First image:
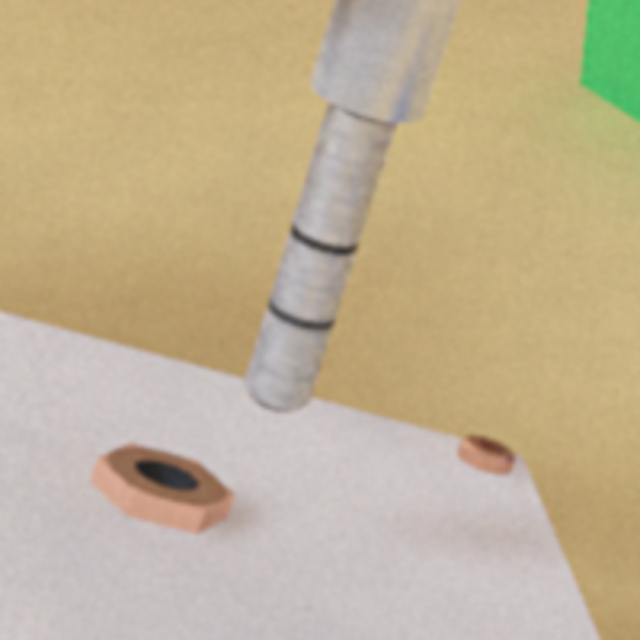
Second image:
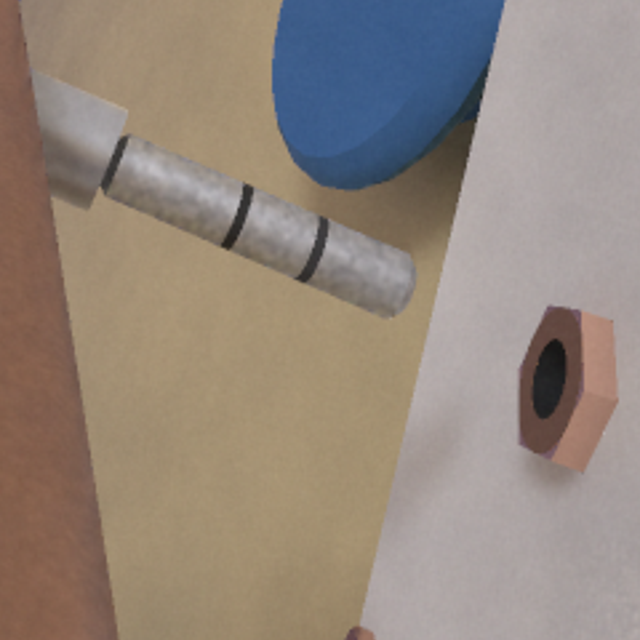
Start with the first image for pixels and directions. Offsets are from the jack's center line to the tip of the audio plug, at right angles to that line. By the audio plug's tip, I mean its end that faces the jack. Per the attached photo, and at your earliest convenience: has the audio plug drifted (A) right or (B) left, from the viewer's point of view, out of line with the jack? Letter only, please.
A
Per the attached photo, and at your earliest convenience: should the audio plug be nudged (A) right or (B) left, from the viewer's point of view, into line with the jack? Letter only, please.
B
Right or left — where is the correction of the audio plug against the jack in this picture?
Left
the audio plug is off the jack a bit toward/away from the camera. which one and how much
toward, 2.1 mm
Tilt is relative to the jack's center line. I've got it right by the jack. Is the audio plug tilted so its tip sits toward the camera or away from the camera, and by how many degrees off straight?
Tip away from the camera, 5°
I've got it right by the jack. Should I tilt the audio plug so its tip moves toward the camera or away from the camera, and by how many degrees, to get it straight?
Tip toward the camera, 5°
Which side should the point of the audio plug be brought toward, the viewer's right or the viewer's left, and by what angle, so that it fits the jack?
The viewer's left, 2°
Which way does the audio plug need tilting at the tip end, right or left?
Left
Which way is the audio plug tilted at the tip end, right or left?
Right
